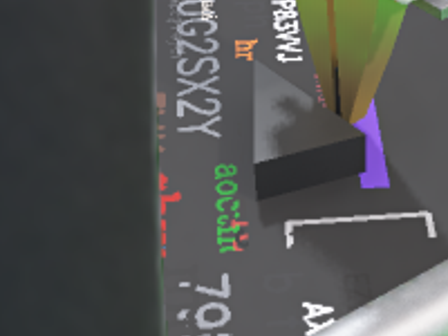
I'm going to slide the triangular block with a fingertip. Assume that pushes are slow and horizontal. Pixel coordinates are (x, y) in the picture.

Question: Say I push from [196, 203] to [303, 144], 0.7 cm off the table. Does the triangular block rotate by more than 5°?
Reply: Yes.
